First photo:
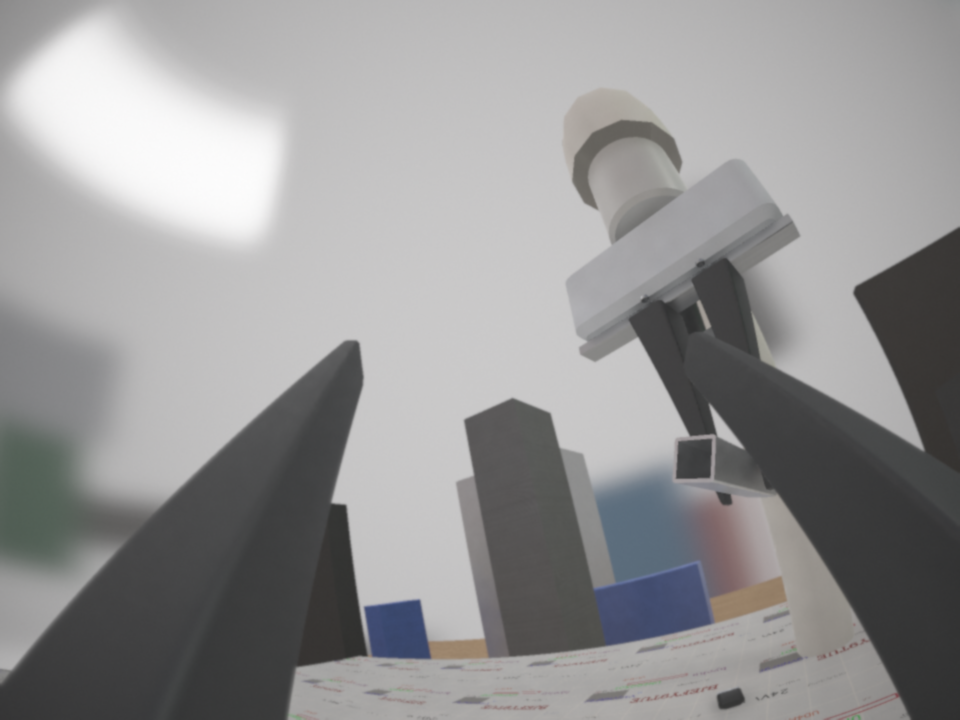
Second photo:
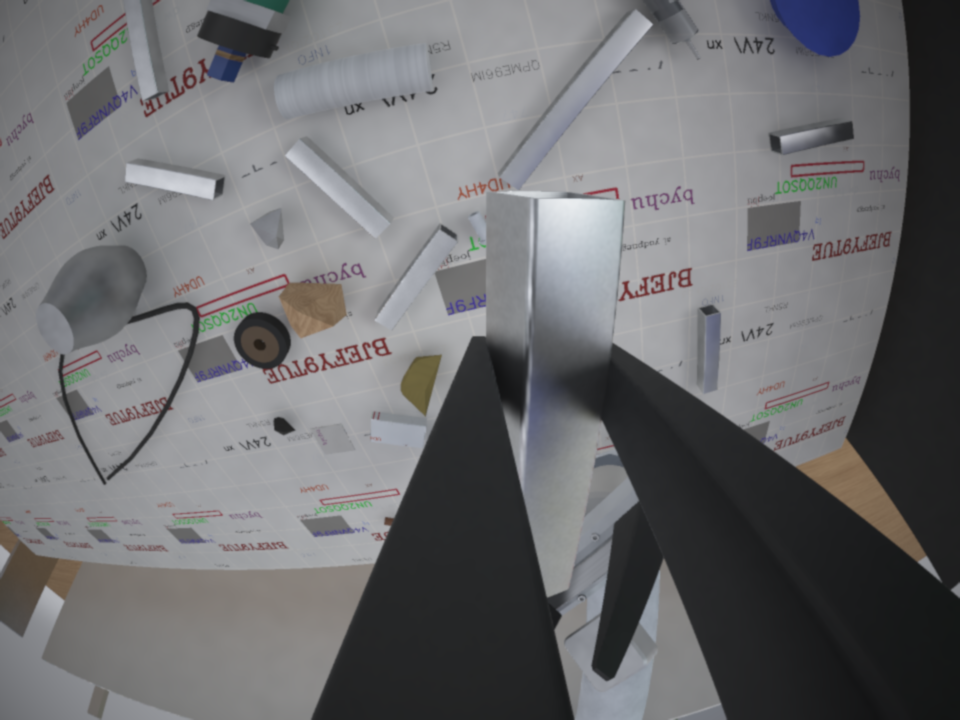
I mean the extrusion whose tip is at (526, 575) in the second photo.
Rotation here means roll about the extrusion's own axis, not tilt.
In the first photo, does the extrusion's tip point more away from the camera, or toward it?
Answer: Toward
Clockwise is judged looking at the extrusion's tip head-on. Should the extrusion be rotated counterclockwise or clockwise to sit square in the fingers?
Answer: Counterclockwise
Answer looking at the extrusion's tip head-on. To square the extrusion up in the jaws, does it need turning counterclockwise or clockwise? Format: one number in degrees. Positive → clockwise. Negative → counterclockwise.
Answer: -18
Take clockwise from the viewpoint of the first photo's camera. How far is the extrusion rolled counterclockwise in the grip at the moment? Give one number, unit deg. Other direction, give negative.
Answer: -18
